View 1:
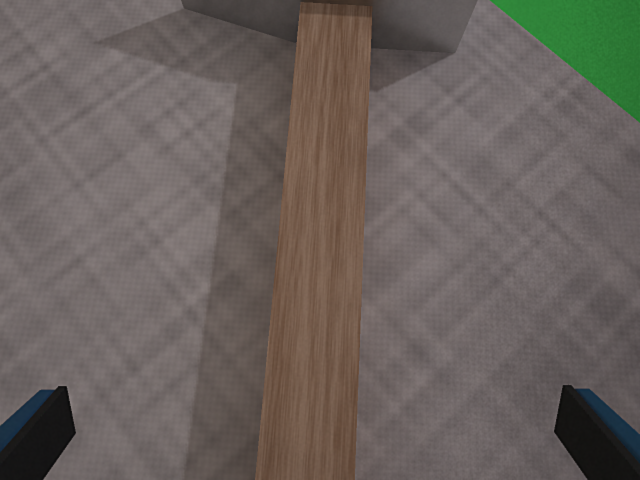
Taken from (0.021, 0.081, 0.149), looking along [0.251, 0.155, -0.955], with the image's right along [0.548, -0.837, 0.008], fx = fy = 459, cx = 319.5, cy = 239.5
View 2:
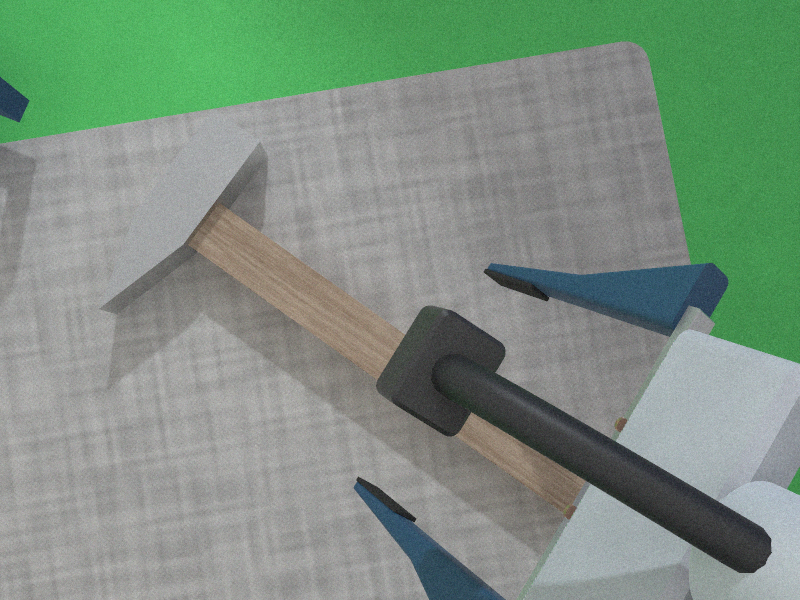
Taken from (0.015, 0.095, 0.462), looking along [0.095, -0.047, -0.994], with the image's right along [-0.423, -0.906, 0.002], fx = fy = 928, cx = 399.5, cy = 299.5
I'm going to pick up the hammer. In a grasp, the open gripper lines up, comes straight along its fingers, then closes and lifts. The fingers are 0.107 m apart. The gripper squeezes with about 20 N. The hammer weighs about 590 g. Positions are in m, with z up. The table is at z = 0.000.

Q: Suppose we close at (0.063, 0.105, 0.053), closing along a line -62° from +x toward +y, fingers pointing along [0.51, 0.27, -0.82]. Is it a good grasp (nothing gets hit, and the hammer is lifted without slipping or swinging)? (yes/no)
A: no
